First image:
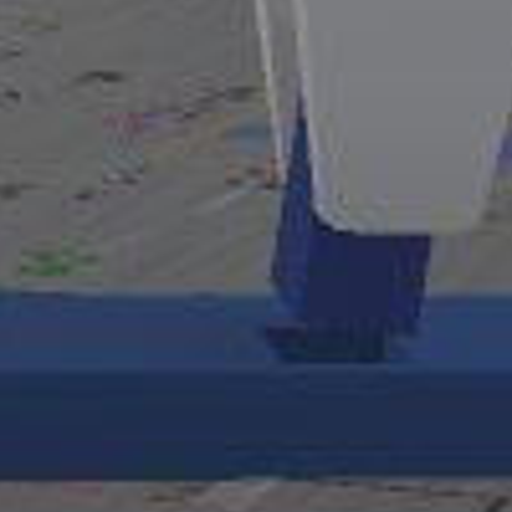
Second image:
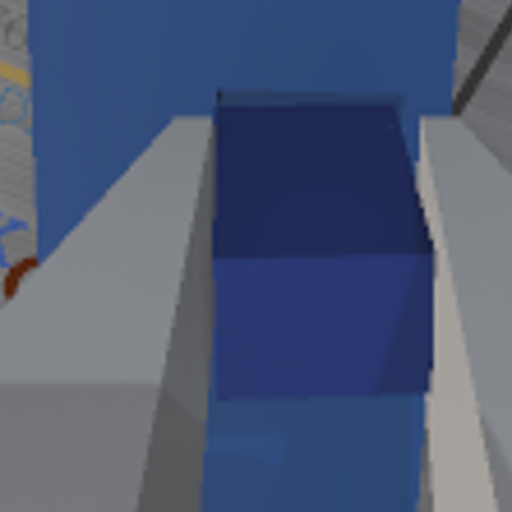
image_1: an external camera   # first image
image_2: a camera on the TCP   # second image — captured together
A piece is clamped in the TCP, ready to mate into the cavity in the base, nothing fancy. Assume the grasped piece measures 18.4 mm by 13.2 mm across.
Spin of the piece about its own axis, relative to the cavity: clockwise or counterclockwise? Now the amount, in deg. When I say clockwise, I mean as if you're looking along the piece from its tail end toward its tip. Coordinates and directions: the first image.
Counterclockwise, 2°
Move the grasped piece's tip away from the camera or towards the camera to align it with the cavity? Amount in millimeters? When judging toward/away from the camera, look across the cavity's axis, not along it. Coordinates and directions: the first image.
0 mm
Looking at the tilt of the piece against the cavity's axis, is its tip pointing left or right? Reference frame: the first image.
Left
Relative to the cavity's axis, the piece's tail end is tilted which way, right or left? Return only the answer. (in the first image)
Right
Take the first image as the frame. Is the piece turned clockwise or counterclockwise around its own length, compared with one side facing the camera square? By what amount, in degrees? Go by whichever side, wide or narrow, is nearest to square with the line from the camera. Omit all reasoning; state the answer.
Counterclockwise, 12°
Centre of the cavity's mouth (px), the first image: (334, 344)
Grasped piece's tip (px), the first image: (341, 309)
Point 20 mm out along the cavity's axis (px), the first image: (339, 162)
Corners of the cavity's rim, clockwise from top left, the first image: (258, 326), (384, 326), (412, 362), (281, 362)
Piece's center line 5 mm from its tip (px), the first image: (348, 264)
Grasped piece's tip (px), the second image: (305, 164)
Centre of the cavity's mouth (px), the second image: (307, 152)
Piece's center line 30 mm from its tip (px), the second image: (321, 297)
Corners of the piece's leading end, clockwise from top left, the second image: (214, 106), (394, 102), (392, 220), (217, 224)
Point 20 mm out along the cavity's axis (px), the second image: (306, 256)
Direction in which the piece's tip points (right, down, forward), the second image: [-0.05, -0.33, 0.94]
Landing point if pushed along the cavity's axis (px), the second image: (305, 145)
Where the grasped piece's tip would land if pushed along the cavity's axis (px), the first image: (340, 343)
